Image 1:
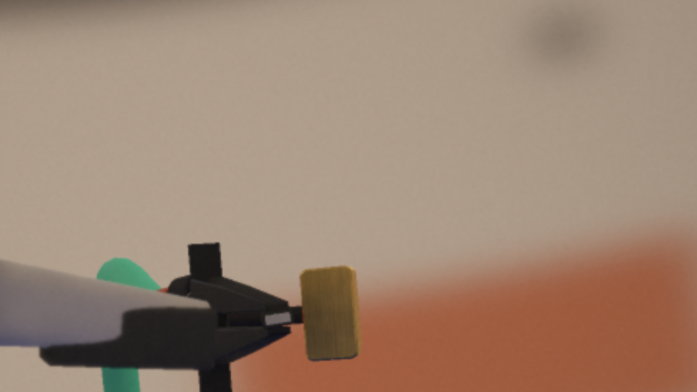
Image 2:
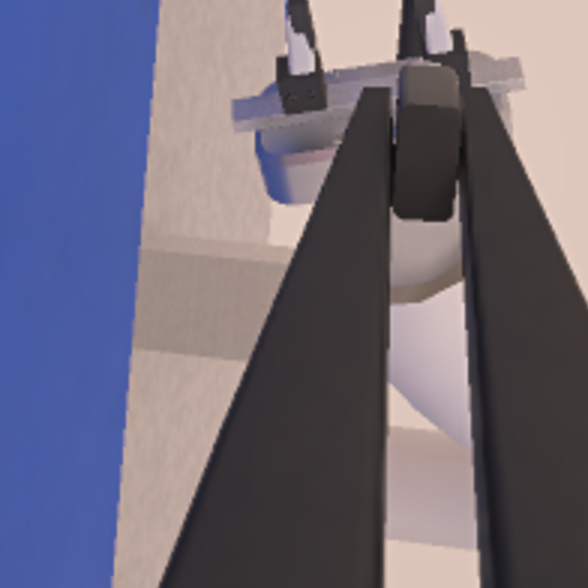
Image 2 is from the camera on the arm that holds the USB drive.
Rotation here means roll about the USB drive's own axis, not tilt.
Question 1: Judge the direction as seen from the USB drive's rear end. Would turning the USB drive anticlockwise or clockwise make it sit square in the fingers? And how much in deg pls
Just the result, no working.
4 deg anticlockwise
